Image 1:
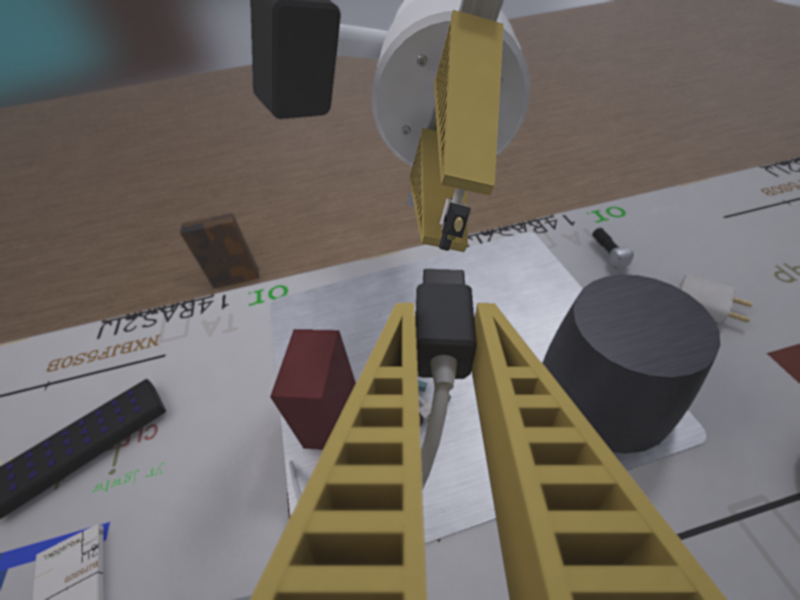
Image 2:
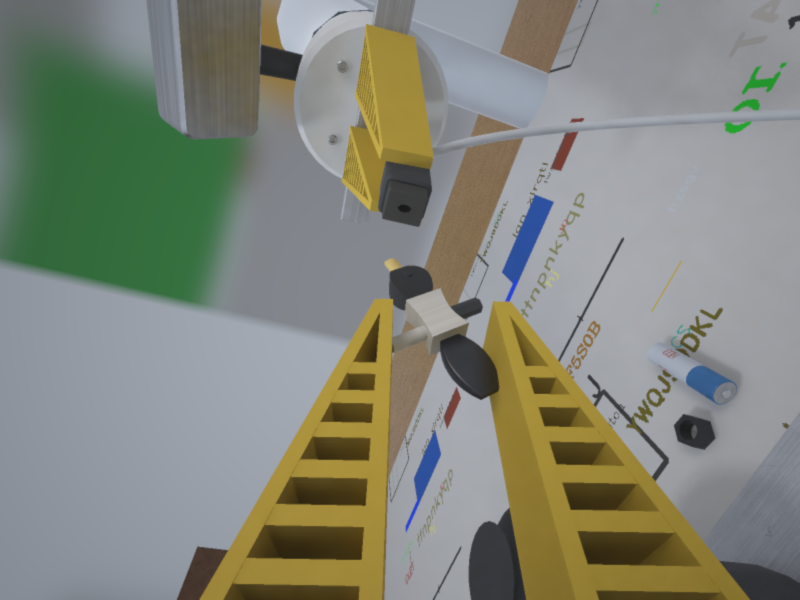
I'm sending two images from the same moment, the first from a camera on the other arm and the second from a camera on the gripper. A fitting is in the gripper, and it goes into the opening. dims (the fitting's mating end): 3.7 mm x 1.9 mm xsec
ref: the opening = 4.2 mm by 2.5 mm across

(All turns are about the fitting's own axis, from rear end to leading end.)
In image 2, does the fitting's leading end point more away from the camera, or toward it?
away
